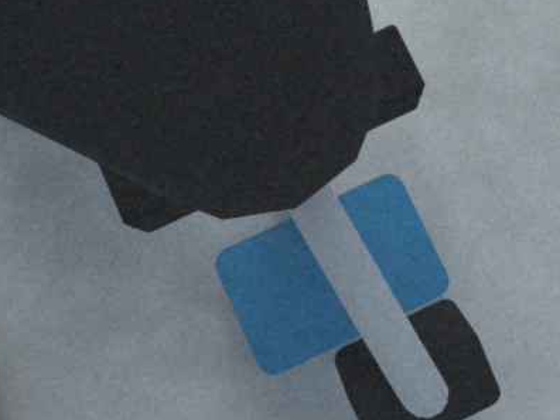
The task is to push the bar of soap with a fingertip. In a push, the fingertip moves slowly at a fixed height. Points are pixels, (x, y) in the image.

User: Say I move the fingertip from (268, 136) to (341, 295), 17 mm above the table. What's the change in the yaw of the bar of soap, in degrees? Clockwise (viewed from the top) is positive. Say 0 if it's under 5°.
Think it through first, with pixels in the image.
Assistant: In the image, it goes mostly down.
The center of mass is at (332, 273).
The push's line passes through the center of mass.
Pushing down, through the center of mass, slides it with almost no turn.
Answer: 0
